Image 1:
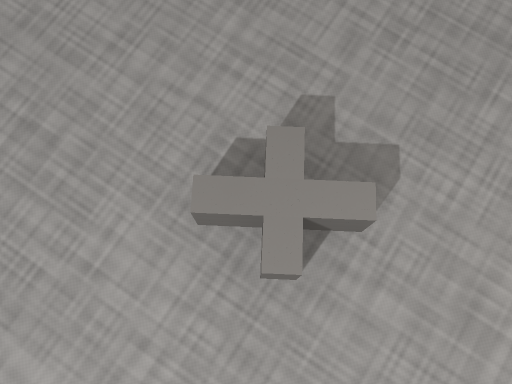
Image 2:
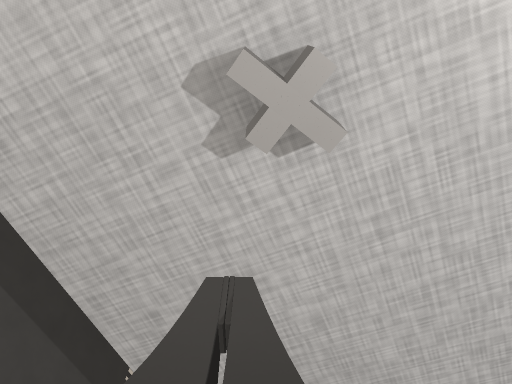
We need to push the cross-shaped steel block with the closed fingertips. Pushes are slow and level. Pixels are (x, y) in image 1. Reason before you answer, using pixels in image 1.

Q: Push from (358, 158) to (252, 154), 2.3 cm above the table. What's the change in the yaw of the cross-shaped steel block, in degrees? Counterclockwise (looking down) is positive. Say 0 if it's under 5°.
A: Center of mass: (281, 204)
Looking along the push, its line passes 2.1 cm right of the center of mass.
Pushing on the right turns it counterclockwise.
Answer: 43
